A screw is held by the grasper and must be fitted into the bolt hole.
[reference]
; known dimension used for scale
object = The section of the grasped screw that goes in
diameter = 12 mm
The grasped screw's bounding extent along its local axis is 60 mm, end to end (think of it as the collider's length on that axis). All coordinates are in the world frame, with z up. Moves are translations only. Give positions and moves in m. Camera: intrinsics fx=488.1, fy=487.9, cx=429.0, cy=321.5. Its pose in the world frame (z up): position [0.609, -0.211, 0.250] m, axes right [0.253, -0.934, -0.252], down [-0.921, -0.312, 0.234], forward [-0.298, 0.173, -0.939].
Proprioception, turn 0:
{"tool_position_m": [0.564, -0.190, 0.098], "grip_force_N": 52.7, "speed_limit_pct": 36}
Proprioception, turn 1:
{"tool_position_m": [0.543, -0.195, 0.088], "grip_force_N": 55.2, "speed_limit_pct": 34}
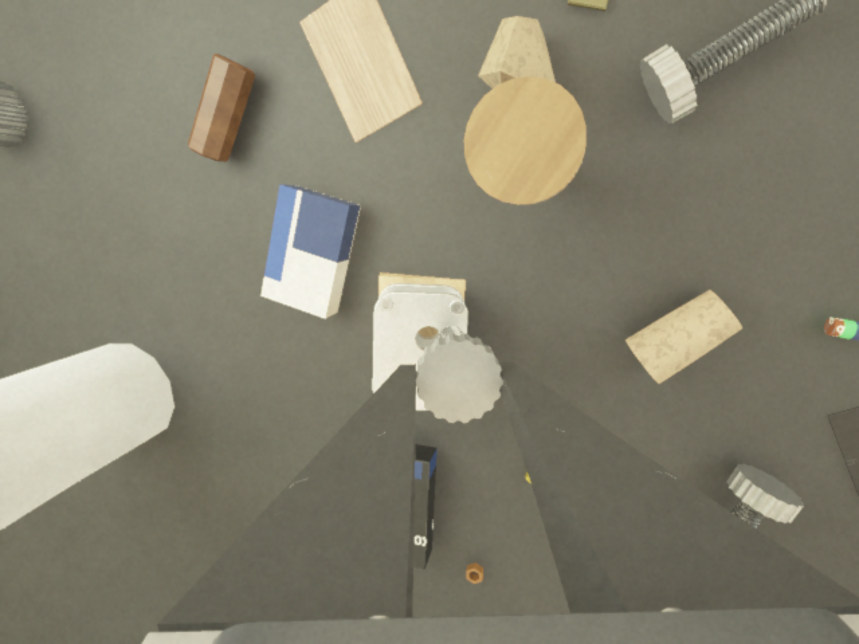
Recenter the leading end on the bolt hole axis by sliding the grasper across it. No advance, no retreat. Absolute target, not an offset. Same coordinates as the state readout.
[0.538, -0.186, 0.091]

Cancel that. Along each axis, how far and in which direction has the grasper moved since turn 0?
[-0.021, -0.005, -0.010]

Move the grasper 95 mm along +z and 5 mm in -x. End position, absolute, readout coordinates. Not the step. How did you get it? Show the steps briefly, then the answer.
Now at [0.543, -0.195, 0.088]
Move by [-0.005, 0.000, 0.095]
x: 0.543 - 0.005 = 0.538
y: -0.195 + 0.000 = -0.195
z: 0.088 + 0.095 = 0.183
Answer: [0.538, -0.195, 0.183]
